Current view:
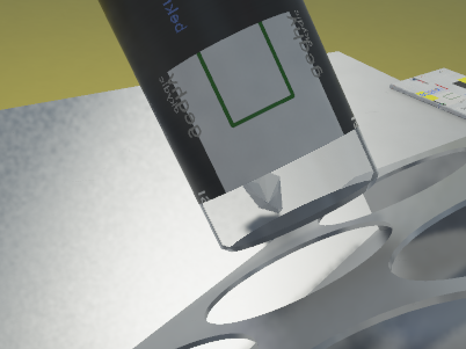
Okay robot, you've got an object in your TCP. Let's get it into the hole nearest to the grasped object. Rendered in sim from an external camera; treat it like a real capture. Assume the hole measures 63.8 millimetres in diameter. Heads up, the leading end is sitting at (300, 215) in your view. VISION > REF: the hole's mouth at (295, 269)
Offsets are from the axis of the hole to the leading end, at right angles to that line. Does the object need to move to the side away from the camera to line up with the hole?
No
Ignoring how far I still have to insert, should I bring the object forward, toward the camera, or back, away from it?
I should bring it forward.
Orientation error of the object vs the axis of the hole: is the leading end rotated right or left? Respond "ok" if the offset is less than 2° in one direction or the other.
ok
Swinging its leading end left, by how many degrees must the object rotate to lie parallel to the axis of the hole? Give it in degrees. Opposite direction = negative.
-1.0
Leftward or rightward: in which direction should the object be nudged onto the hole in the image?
Leftward
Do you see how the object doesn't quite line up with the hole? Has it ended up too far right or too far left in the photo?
It's ended up too far right.
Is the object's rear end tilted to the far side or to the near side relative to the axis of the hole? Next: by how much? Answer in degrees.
far side, 2.7°
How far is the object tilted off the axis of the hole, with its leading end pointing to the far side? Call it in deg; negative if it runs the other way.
-2.7
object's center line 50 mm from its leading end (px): (235, 77)
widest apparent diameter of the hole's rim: 208 px
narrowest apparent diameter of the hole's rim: 49 px
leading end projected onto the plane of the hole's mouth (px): (314, 243)
